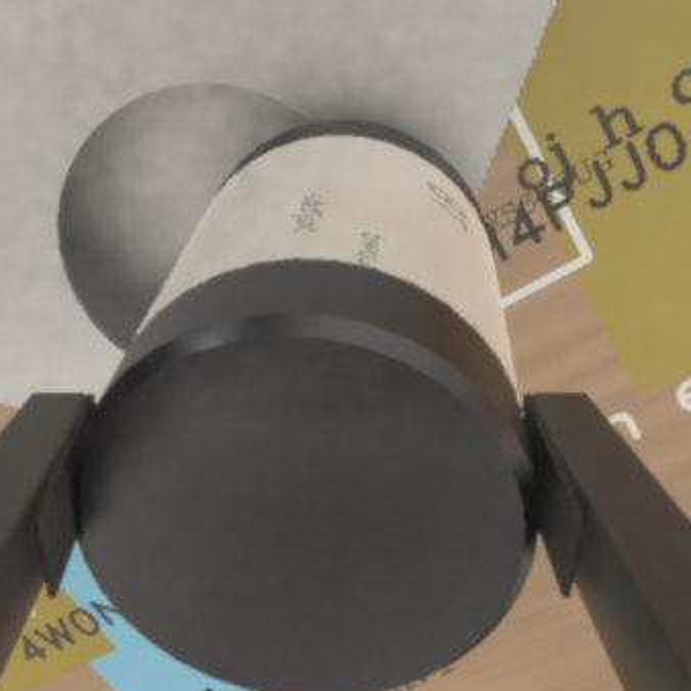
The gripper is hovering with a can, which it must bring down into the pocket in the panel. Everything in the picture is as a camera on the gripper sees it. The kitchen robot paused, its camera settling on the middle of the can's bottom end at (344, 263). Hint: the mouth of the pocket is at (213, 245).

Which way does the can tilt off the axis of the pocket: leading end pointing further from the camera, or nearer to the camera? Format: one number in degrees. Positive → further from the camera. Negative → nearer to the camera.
-2
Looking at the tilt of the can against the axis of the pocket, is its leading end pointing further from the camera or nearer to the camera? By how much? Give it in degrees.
Nearer, 2°
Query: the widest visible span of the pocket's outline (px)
317 px
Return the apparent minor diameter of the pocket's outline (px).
295 px
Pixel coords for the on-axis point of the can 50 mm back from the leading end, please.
(326, 368)
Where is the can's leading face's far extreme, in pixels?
(319, 379)
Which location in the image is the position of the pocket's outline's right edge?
(366, 275)
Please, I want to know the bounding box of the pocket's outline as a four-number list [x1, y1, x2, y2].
[57, 83, 369, 385]
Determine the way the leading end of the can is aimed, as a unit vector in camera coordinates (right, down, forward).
[0.09, -0.50, 0.86]
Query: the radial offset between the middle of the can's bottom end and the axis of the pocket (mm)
28.7 mm
